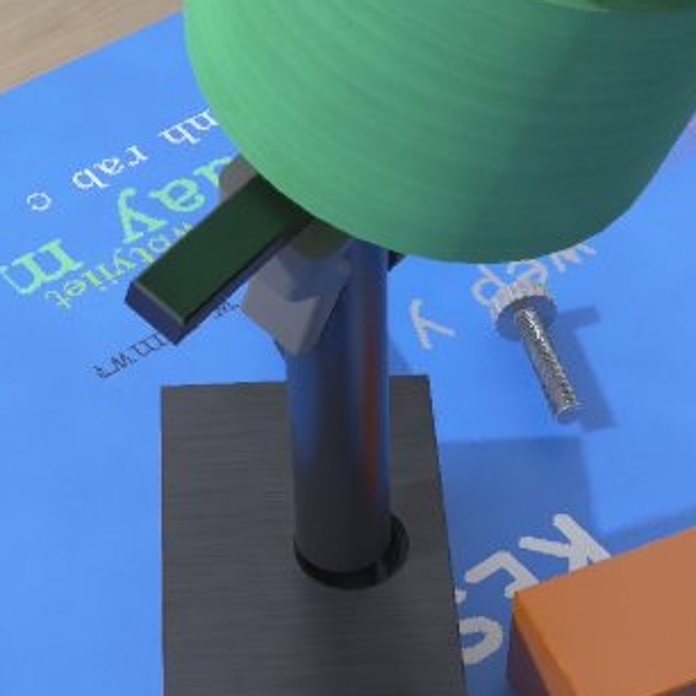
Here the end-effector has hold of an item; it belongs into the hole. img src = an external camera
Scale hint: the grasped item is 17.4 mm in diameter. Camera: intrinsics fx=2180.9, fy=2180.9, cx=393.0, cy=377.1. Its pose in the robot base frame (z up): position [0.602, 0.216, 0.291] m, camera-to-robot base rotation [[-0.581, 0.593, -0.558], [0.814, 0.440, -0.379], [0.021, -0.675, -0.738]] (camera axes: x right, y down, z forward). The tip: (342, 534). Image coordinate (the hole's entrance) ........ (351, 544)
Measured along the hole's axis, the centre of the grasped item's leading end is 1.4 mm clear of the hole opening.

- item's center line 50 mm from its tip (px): (336, 347)
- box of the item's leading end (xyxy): [295, 498, 390, 572]
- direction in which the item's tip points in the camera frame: [0.00, 0.68, 0.73]
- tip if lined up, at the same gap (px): (351, 539)
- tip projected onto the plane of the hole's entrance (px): (342, 539)

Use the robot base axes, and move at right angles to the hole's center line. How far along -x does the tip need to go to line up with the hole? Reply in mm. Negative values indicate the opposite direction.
0

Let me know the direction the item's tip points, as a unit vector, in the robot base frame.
[-0.01, 0.02, -1.00]

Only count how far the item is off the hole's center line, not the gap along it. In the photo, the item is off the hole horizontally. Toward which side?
The left side

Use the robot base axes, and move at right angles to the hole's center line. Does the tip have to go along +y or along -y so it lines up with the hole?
+y

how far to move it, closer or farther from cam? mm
closer, 1 mm

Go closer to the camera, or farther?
Closer.

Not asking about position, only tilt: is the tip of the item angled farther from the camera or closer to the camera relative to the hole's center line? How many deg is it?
0°

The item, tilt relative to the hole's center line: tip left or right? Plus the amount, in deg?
right, 1°

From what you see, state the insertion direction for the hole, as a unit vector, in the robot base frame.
[0.00, 0.00, -1.00]

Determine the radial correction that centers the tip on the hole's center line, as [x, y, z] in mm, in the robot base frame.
[0.1, 1.9, 0.0]
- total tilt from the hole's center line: 2°
